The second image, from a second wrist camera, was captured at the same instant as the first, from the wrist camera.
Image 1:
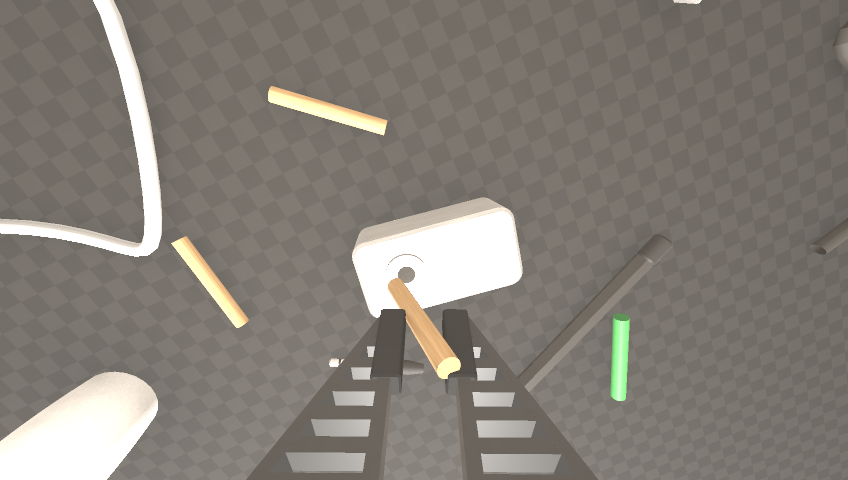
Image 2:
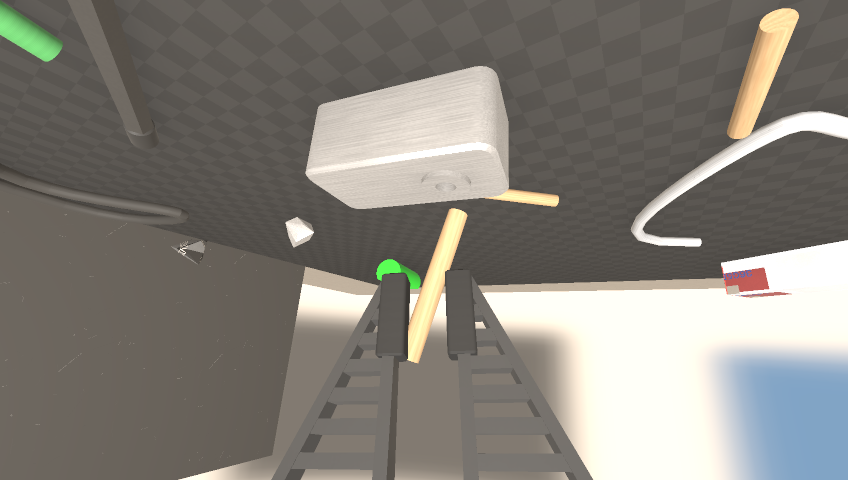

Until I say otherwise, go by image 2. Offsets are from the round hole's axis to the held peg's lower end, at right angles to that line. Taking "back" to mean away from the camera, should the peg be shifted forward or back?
back

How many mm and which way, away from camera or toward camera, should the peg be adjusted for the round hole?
0.7 mm away from the camera.

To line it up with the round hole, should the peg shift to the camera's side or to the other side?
the other side

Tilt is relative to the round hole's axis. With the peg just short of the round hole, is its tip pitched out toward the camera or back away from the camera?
Back away from the camera

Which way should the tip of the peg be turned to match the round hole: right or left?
Left

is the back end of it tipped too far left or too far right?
left

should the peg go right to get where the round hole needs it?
no

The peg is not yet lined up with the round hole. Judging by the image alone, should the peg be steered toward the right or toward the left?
Toward the left
